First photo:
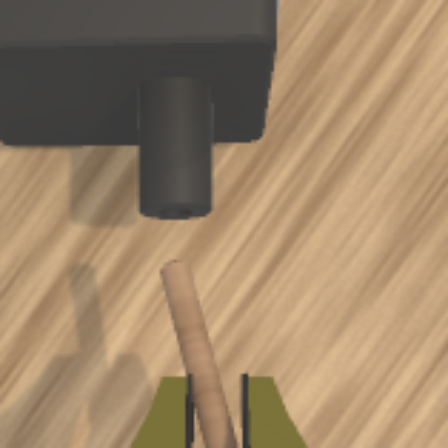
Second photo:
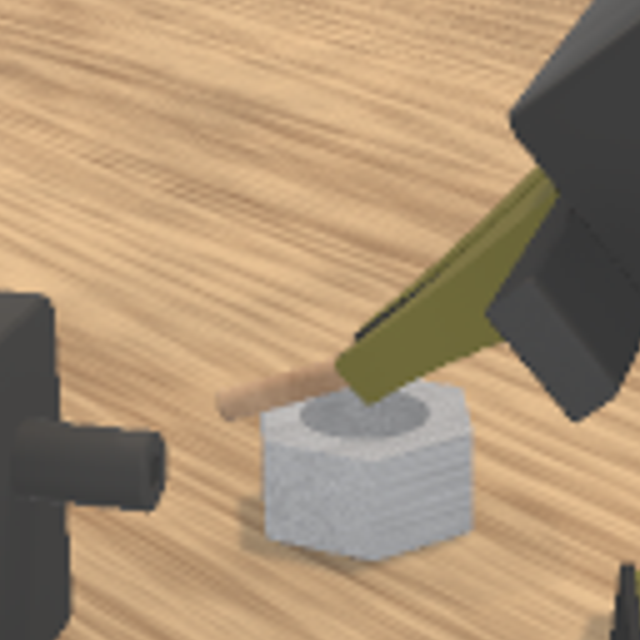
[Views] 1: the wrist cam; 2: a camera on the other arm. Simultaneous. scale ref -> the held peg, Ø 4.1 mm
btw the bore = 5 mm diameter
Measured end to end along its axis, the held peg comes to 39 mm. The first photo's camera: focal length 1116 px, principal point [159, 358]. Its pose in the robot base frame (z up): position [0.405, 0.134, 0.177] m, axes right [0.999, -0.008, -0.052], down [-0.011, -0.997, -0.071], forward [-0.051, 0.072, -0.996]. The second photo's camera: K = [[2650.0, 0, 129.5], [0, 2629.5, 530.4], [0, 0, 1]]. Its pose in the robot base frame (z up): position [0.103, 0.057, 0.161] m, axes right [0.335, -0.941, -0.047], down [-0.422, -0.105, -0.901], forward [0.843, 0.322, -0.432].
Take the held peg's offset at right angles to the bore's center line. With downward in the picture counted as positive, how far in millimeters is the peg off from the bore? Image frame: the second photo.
-9.2 mm
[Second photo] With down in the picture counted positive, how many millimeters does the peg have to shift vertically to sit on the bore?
9.2 mm
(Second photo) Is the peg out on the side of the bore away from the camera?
No
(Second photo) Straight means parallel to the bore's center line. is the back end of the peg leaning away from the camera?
yes
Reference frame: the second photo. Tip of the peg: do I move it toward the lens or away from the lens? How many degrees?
Away from the lens, 5.5°
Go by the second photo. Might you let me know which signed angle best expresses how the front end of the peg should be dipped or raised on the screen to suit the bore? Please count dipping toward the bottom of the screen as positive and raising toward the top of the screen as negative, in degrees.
-21.2°
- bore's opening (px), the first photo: [175, 212]
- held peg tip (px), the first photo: [173, 265]
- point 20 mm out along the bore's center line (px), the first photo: [176, 350]
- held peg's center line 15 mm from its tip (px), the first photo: [200, 365]
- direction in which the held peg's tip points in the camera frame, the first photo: [-0.22, -0.90, 0.37]
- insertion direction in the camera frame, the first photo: [-0.01, -1.00, 0.07]
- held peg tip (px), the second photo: [219, 407]
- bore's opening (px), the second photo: [155, 472]
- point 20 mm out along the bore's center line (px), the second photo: [302, 487]
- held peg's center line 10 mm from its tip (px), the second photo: [294, 386]
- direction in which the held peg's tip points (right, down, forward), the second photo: [-0.94, 0.26, 0.23]
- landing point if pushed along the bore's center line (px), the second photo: [152, 401]
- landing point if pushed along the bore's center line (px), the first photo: [173, 197]
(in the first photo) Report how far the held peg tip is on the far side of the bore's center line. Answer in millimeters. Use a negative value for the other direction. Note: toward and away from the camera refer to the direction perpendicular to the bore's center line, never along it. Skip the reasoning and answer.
-10.1
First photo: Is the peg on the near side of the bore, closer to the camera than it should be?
Yes
